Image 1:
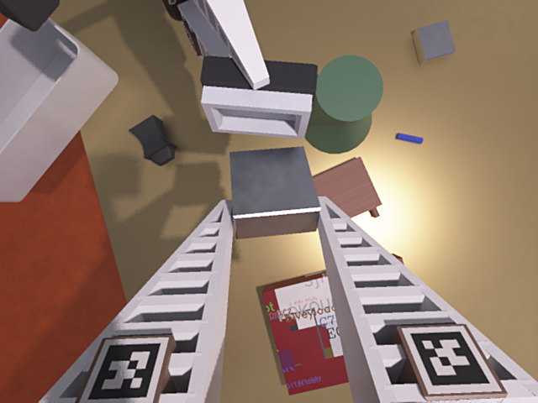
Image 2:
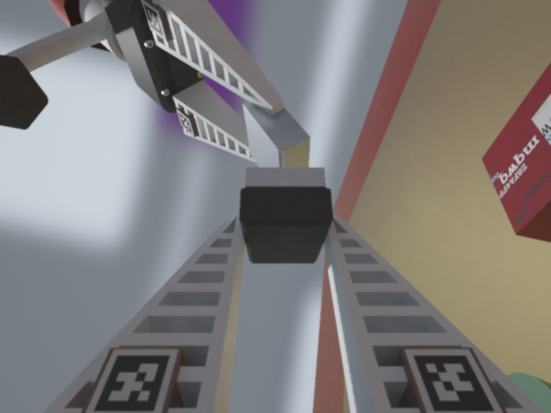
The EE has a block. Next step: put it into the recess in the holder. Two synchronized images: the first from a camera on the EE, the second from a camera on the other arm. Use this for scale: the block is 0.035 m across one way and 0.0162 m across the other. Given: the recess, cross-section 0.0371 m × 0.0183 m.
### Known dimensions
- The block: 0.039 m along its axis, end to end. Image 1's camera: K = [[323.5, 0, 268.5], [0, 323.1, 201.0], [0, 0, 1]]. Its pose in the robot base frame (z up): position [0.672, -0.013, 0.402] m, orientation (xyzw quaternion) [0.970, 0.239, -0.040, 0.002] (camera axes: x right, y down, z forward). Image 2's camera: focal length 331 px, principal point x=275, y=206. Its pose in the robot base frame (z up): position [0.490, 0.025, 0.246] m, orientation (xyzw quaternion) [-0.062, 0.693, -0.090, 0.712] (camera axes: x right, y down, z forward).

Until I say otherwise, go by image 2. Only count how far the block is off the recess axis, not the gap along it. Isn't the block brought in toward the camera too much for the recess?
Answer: No
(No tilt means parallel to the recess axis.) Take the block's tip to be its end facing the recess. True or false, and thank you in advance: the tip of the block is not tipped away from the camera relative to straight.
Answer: True
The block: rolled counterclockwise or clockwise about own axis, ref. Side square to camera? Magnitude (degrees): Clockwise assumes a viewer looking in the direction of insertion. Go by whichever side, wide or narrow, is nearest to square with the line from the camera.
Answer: 24 deg counterclockwise
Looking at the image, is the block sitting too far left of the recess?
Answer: No
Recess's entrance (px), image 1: x=257, y=122
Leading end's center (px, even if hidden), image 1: x=266, y=160
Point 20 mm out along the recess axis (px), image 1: x=253, y=161
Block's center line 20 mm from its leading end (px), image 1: x=271, y=190
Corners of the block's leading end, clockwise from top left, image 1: x=231, y=152, x=301, y=146, x=299, y=168, x=233, y=174
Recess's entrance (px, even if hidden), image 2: x=283, y=196
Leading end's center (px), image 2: x=295, y=171
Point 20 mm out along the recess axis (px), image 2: x=283, y=158
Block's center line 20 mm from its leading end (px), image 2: x=276, y=146
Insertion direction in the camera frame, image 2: [0.00, 0.90, -0.43]
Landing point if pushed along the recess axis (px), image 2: x=296, y=202
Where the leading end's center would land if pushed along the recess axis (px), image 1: x=269, y=128
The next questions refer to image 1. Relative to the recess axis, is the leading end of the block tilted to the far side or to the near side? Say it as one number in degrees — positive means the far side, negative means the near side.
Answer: 29
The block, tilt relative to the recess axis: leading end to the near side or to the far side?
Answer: Far side
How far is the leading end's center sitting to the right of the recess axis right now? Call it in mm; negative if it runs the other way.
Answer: 6.5
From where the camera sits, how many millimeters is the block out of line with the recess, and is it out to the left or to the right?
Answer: 6.5 mm, to the right
